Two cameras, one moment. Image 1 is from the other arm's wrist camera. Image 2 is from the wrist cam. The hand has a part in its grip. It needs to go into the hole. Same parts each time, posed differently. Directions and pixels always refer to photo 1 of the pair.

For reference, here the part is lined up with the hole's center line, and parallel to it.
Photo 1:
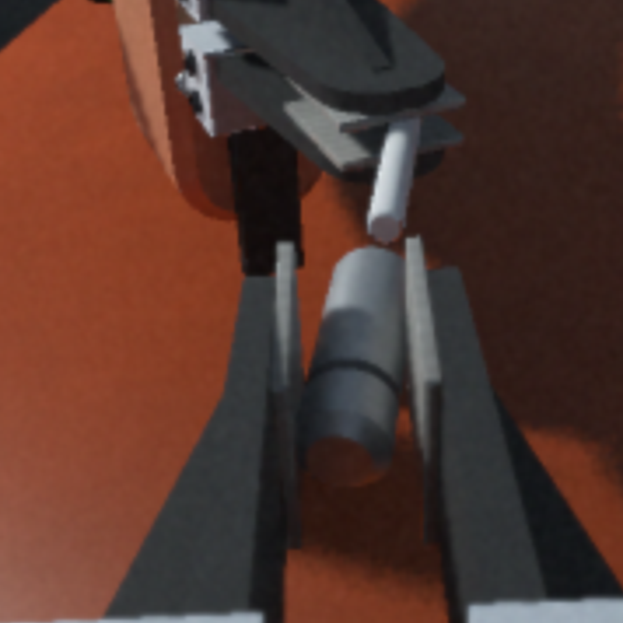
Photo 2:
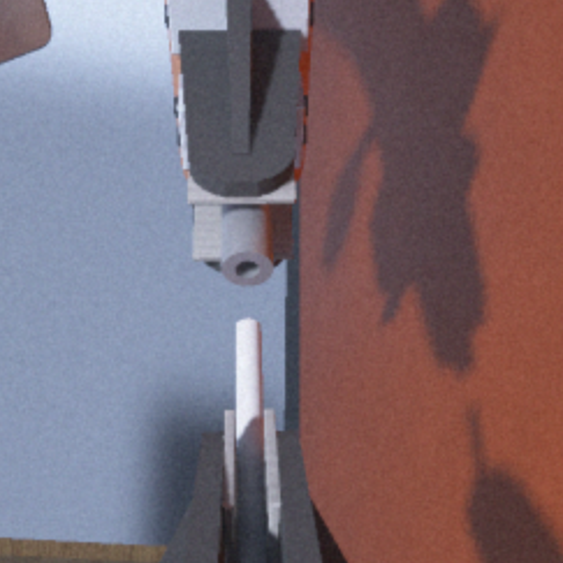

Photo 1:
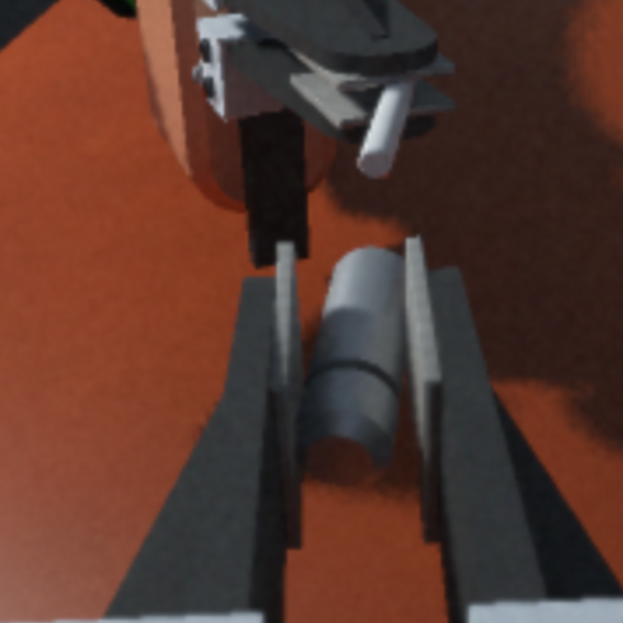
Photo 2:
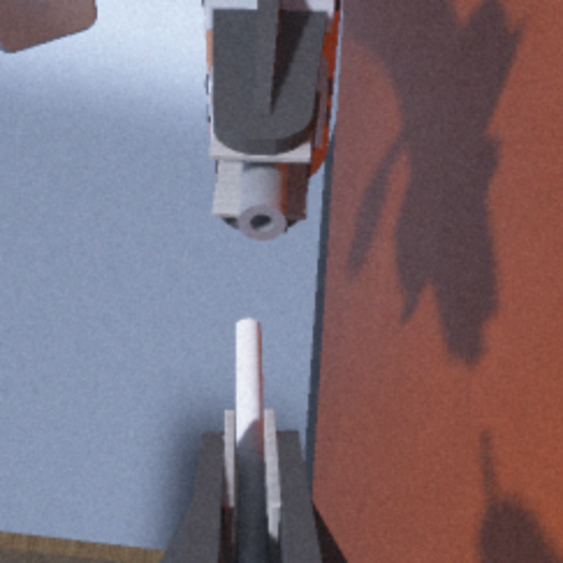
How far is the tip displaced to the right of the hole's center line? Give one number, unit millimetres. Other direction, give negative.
-3
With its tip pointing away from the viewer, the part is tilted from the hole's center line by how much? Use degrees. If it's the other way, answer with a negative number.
-3
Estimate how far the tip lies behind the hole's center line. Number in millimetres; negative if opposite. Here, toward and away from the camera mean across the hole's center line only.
-1
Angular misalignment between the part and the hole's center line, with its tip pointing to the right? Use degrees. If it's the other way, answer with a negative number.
-2
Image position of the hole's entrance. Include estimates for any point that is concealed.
[374, 283]

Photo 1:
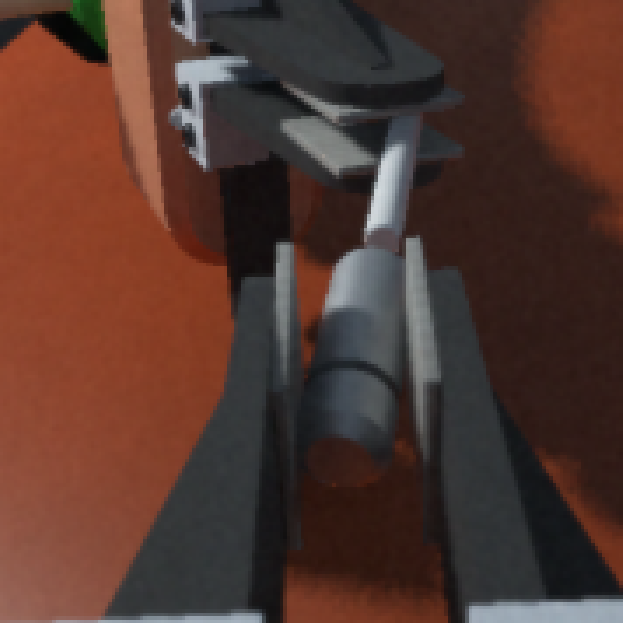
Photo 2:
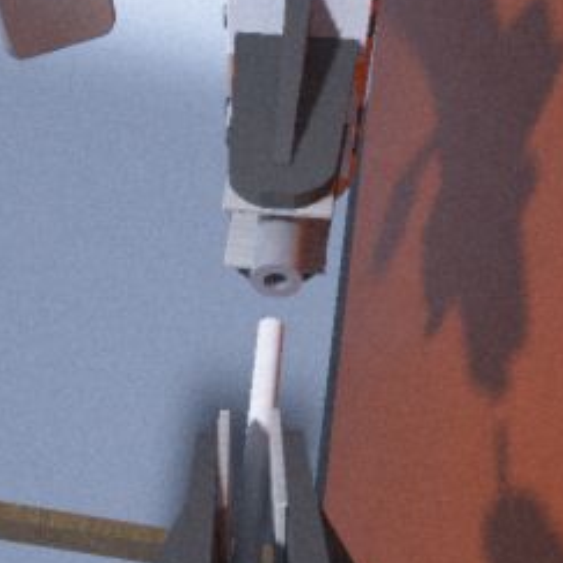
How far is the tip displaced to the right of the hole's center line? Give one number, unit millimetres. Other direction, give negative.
0
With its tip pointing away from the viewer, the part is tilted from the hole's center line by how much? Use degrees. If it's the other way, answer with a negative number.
0
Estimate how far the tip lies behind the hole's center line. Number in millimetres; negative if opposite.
0
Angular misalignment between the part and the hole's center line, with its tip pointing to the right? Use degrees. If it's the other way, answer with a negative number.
0
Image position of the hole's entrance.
[374, 283]

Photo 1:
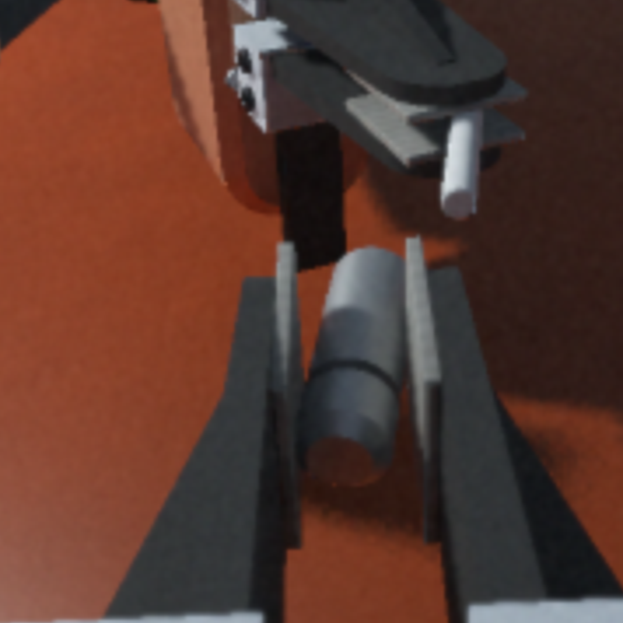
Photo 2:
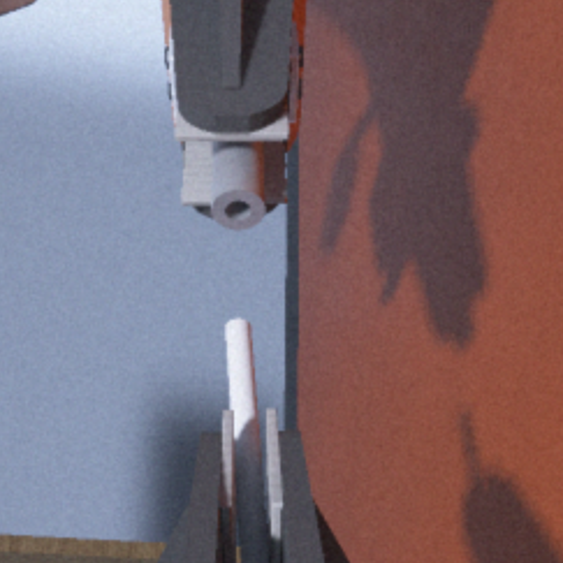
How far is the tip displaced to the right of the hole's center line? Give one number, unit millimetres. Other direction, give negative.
9
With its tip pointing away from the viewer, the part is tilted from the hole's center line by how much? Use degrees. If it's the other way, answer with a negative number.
-3
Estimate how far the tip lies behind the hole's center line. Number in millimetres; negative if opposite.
-2
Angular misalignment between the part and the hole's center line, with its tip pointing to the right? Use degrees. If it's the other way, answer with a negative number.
-1
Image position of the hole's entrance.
[374, 283]
